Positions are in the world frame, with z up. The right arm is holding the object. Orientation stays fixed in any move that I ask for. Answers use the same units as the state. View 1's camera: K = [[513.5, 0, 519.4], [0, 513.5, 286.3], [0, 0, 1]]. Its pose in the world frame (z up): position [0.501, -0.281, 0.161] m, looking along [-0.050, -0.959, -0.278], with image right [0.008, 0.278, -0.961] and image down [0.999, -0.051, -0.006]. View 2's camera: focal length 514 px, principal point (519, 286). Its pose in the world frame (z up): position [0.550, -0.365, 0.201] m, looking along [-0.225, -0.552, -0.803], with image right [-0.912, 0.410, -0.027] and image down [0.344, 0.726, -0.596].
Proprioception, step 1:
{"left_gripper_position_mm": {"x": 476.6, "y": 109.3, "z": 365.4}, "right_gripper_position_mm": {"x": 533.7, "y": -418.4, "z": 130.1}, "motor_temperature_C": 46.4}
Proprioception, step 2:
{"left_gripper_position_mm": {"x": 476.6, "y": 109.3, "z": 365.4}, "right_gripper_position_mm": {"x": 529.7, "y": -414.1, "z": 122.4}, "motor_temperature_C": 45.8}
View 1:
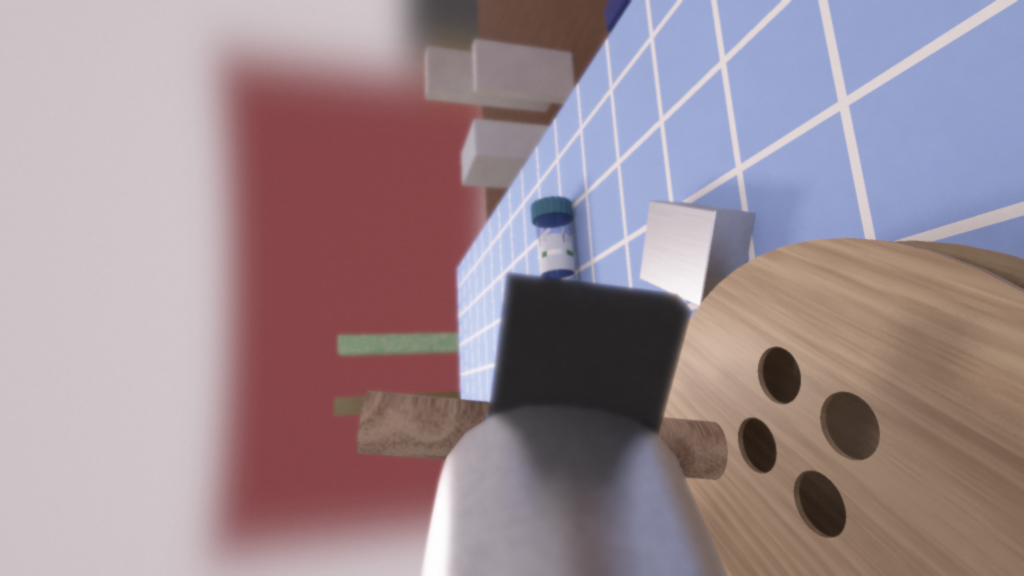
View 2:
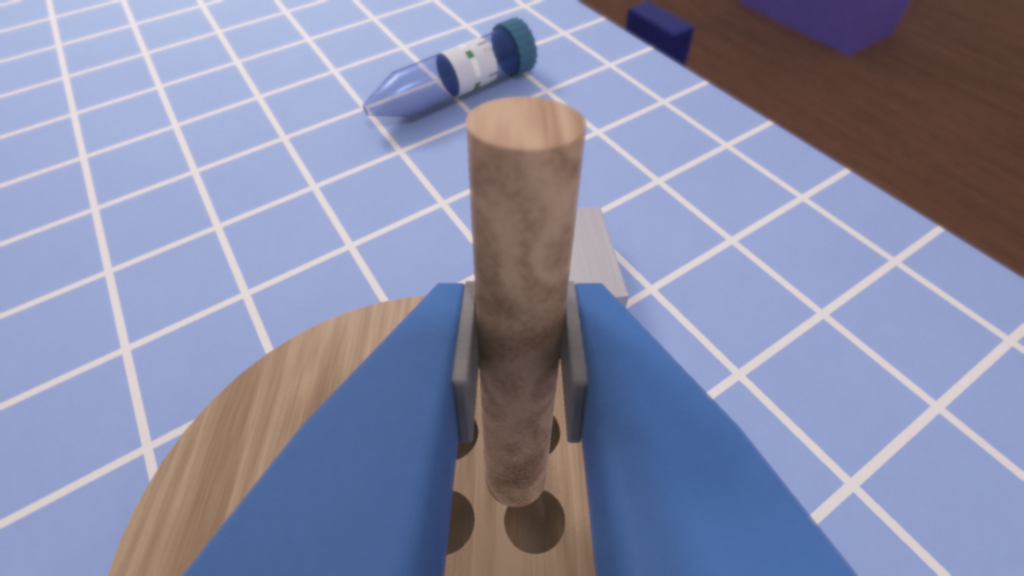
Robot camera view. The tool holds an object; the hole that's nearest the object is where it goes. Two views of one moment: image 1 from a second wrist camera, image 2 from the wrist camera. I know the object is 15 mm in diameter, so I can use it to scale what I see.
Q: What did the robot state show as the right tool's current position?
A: {"x": 529.7, "y": -414.1, "z": 122.4}

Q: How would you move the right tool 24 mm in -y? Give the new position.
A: {"x": 529.7, "y": -438.1, "z": 122.4}
